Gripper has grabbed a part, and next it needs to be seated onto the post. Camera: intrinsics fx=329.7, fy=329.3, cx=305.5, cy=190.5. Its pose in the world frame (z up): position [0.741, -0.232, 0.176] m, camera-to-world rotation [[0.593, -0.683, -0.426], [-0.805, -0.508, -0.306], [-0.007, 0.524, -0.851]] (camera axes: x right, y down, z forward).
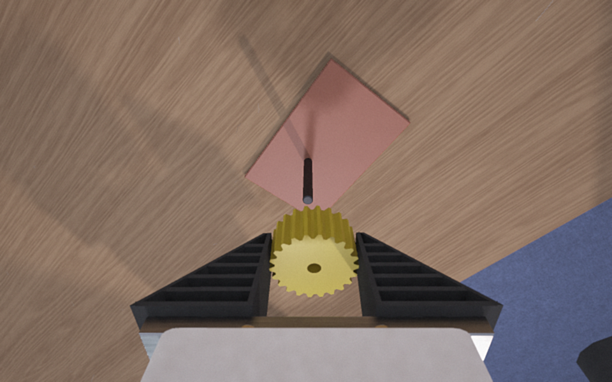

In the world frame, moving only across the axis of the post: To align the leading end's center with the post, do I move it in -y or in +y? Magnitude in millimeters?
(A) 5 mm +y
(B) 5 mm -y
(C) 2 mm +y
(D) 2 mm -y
C

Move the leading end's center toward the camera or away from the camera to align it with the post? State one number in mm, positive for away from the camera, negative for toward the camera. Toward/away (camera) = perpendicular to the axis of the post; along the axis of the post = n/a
0

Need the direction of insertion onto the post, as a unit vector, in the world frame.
[0.00, 0.00, -1.00]

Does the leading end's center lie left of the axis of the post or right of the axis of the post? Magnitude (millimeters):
right, 2 mm

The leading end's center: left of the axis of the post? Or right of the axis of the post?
right
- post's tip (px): (307, 200)
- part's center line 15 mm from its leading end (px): (314, 265)
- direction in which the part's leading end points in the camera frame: [0.00, -0.56, 0.83]
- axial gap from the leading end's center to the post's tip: 27 mm
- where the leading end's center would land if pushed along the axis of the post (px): (312, 200)
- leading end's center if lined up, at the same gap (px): (307, 237)
